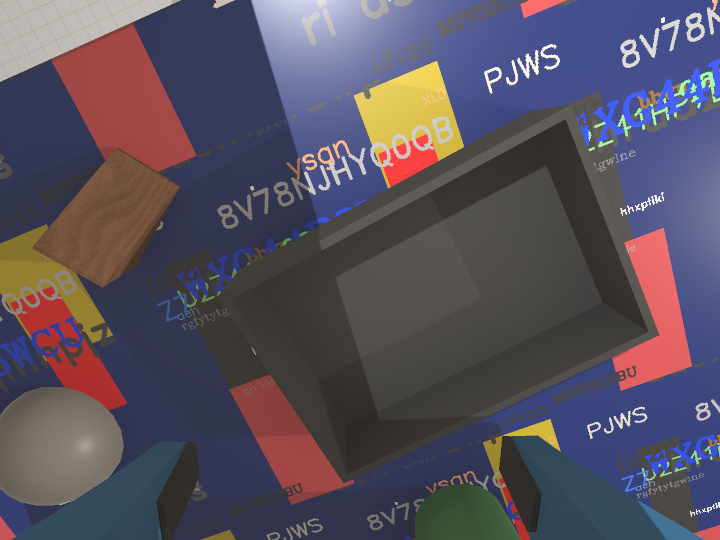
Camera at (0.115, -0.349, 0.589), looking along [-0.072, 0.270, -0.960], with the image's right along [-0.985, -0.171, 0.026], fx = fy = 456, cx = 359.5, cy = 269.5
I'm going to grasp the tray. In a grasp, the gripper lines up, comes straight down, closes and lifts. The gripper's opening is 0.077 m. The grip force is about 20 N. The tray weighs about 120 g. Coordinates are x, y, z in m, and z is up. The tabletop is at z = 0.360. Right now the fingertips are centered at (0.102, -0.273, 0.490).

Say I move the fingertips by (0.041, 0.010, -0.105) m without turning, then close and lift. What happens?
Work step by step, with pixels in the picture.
Open fingertips: (178, 315) and (340, 313)
Their height above the table: 0.025 m
Way in: clear.
The fingers overlap it by 0.016 m from their tips.
Width at the pads: 0.010 m
Once gripped, the pads press on it head-on.
Weight: about 120 g
Center of mass: (433, 295), 0.089 m horizontally from the middle of where it's gripped
The pads can hold that.
Answer: It's held firmly, and lifts cleanly.

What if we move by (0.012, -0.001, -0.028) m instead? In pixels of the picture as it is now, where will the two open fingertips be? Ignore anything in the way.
(187, 388) and (434, 385)

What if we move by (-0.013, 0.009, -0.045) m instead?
(273, 397) and (487, 394)

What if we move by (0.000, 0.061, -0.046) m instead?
(224, 510) and (422, 506)

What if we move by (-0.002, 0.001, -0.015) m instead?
(223, 424) and (489, 420)
